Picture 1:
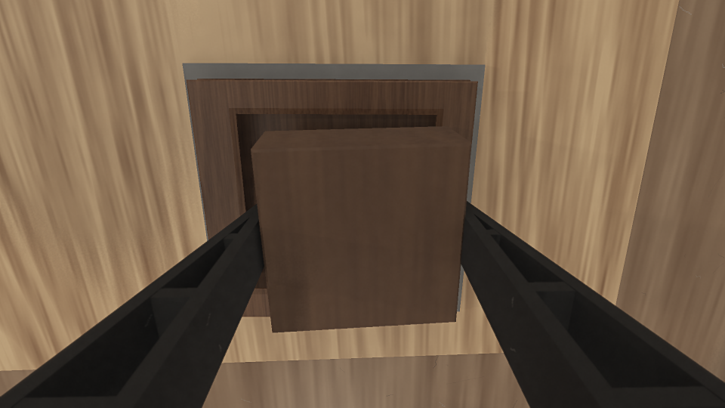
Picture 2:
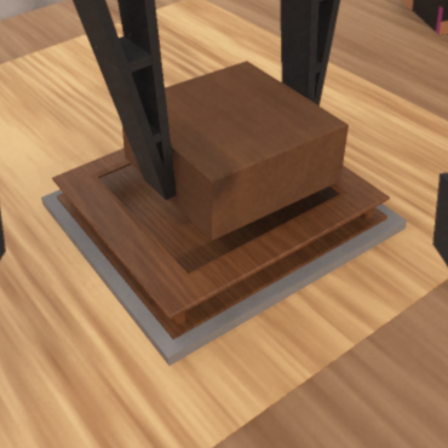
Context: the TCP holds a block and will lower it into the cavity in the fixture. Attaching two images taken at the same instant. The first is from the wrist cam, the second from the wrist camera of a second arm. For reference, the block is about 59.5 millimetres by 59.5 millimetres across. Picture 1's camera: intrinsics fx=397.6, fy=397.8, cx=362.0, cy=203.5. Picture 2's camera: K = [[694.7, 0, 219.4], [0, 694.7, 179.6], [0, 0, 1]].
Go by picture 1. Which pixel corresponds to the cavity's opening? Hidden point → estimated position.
(338, 209)
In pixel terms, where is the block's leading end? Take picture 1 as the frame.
(358, 212)
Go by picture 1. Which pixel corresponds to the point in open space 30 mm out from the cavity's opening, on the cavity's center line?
(332, 245)
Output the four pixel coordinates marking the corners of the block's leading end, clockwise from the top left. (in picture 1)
(267, 132), (444, 128), (434, 278), (283, 286)
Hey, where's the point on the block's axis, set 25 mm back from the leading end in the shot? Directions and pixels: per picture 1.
(364, 244)
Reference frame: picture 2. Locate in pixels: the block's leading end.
(230, 170)
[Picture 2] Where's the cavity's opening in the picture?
(214, 183)
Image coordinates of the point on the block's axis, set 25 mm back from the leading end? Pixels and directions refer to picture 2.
(232, 114)
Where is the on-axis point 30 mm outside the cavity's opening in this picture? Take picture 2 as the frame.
(209, 117)
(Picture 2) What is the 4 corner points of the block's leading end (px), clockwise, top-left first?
(127, 159), (244, 115), (337, 181), (212, 240)
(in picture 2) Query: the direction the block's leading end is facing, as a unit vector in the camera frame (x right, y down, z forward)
[-0.01, 0.80, 0.60]
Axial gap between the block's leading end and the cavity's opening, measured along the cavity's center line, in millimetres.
3 mm
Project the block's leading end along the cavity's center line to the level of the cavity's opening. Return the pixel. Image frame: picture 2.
(230, 176)
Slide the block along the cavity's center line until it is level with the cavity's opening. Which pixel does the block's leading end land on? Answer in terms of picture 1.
(358, 209)
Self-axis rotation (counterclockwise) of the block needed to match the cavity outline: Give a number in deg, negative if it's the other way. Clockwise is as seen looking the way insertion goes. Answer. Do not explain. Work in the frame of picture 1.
-1
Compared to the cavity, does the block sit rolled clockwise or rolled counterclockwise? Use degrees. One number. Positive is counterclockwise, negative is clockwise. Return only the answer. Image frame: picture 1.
1
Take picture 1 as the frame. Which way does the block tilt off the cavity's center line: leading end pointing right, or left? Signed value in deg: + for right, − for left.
-4
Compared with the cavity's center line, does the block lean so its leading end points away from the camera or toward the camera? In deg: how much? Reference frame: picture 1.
Toward, 1°
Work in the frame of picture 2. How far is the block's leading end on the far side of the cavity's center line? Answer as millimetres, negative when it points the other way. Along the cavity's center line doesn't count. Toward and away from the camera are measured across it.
4
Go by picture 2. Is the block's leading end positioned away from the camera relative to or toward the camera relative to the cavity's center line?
Away
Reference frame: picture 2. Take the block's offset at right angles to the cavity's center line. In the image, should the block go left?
Yes
